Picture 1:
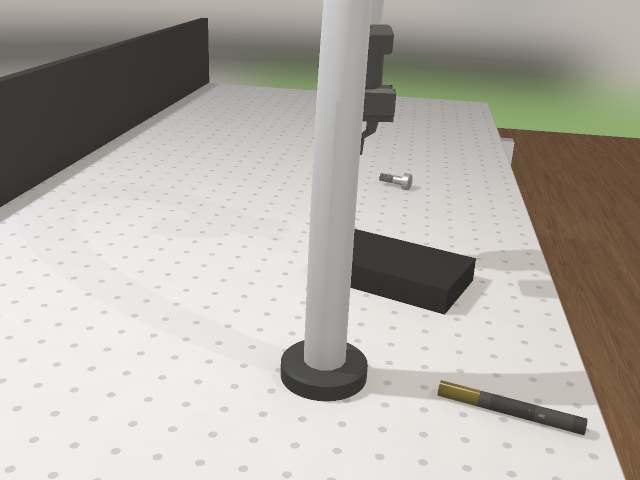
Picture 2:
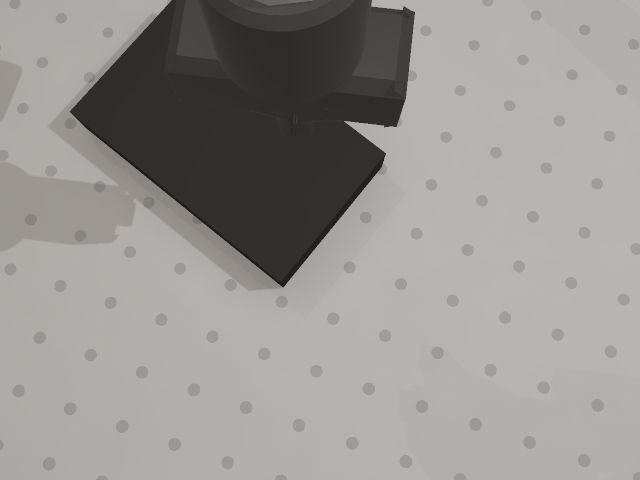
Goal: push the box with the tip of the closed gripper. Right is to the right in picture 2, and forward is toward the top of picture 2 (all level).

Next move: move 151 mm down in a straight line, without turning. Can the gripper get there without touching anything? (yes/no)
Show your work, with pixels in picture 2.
Path of the gripper's tip: (297, 122) to (304, 197)
Height above the table: 164 mm to 14 mm
After 131 mm, a finger hits the box at (306, 180).
Answer: no
